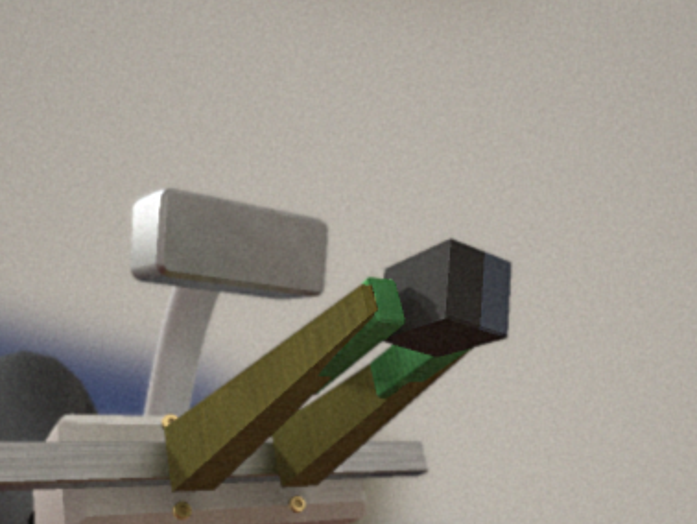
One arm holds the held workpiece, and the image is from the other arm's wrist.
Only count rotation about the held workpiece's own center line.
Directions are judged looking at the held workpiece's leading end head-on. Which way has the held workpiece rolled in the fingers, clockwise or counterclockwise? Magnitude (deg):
Clockwise, 9°
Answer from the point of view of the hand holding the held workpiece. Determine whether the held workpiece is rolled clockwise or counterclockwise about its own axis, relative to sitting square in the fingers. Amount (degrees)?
Counterclockwise, 9°
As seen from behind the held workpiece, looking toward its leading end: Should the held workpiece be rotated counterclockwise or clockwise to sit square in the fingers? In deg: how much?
Clockwise, 9°
